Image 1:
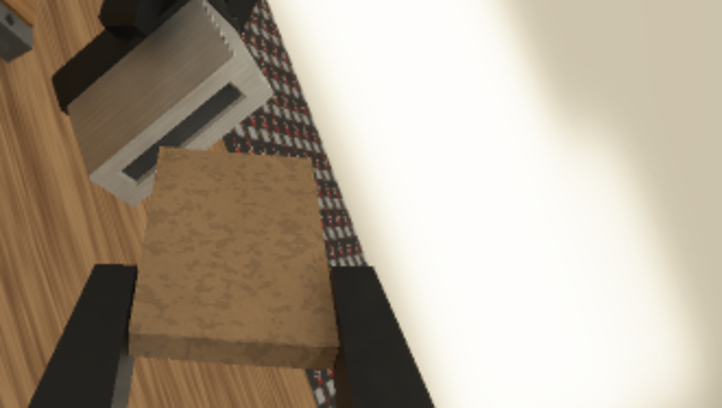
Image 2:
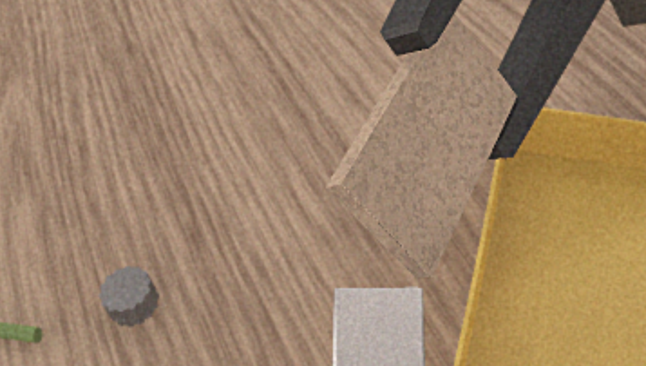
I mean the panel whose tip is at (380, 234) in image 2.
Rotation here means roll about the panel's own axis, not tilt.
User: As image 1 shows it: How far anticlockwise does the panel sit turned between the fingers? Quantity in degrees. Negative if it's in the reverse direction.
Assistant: -5
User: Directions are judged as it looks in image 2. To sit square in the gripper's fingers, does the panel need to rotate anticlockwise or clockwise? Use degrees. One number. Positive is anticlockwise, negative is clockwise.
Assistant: -5
